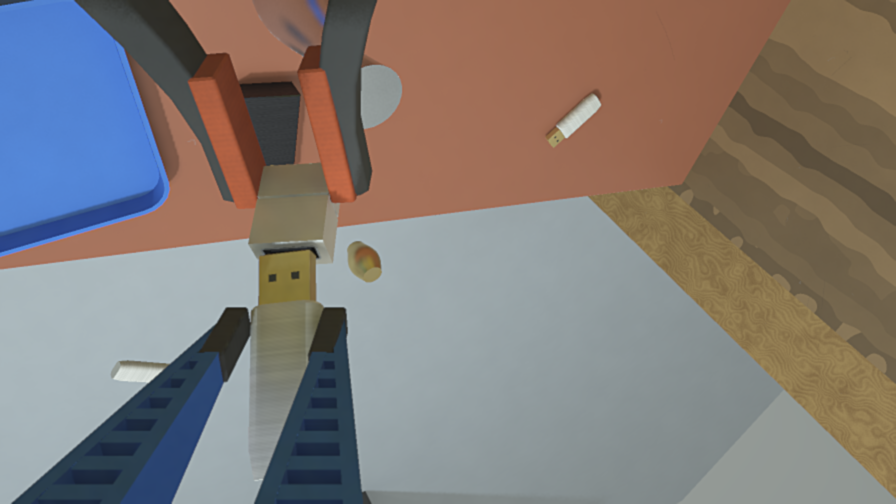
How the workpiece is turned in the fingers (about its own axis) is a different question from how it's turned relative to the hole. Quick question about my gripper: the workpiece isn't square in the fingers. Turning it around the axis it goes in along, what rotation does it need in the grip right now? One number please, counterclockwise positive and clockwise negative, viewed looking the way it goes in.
-7°
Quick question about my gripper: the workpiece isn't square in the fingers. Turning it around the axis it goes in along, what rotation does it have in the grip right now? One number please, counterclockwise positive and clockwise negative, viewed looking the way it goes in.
7°
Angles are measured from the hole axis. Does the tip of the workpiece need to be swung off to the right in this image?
Yes.
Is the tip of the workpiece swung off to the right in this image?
No.
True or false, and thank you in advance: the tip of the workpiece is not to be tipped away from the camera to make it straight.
False
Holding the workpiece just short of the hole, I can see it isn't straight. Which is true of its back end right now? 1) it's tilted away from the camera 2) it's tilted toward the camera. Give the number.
1
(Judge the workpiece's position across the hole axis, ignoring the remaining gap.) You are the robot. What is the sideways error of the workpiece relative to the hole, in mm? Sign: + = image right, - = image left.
-0.8 mm
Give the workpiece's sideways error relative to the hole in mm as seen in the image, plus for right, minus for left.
-0.8 mm
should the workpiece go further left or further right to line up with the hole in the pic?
further right
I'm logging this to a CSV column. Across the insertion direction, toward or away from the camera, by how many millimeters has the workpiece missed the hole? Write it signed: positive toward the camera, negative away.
2.1
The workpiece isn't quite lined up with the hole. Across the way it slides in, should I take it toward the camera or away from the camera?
away
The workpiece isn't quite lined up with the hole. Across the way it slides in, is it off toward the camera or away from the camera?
toward
